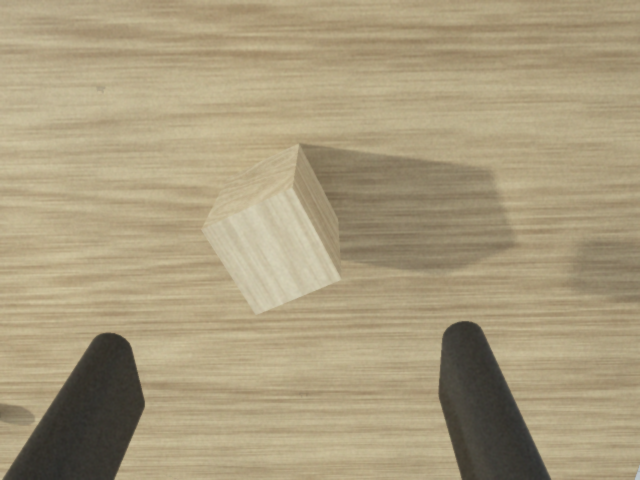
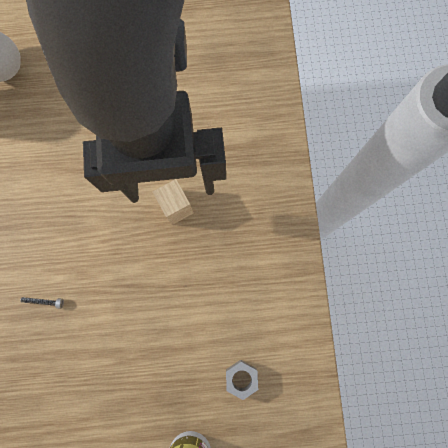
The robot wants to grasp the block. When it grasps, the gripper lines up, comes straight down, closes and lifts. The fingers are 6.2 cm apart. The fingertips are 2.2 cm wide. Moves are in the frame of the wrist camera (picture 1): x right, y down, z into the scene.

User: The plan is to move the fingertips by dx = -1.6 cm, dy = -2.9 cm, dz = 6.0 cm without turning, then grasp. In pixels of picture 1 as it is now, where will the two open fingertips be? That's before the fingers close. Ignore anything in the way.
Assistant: (154, 234) and (347, 227)

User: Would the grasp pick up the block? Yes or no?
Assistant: Yes
